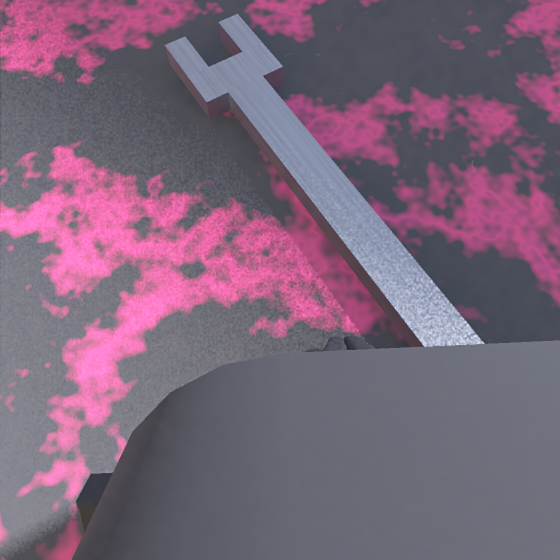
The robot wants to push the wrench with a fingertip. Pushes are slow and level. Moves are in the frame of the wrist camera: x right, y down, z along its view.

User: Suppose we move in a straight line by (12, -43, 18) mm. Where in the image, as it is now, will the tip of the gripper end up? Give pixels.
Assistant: (374, 196)

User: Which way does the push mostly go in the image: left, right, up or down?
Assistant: up

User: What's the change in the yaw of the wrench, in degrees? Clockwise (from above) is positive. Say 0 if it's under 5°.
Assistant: -17

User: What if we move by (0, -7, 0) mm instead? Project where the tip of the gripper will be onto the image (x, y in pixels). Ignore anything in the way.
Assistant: (343, 317)

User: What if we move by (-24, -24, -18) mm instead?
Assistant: (250, 251)

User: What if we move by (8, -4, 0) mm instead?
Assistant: (372, 327)
